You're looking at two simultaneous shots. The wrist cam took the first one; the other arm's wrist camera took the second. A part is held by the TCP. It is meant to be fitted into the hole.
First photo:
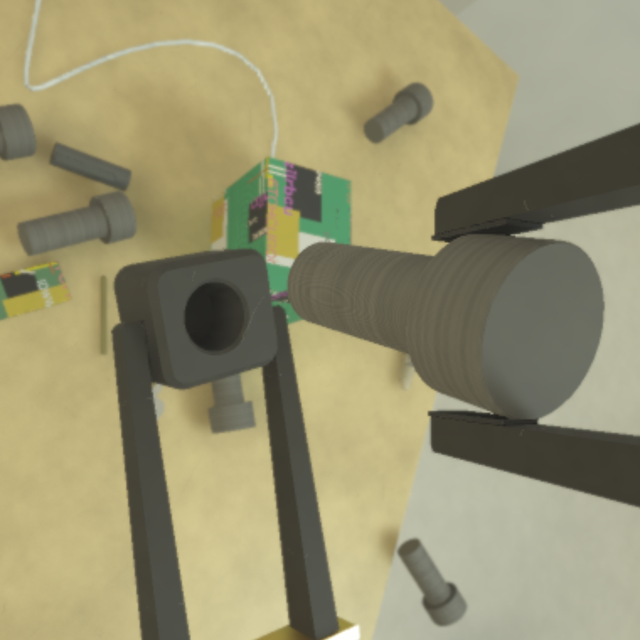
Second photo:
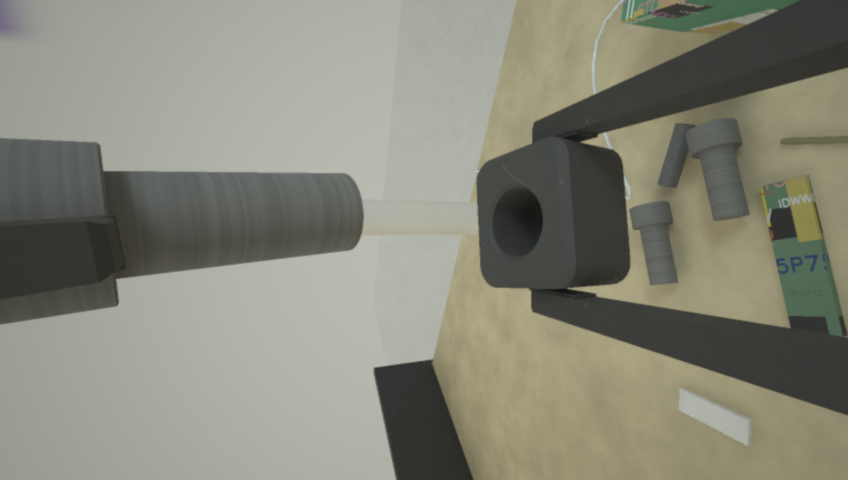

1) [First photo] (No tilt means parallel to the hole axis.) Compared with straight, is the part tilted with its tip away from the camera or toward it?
It's tilted with its tip away from the camera.

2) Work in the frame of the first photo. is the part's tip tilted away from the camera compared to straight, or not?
yes

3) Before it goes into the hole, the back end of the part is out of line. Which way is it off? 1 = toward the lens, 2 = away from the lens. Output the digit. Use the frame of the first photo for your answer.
1

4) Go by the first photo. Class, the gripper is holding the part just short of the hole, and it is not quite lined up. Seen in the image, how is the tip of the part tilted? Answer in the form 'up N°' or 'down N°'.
up 7°

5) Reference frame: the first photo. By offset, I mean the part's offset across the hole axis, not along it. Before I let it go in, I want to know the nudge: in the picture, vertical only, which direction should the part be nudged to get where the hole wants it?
Down
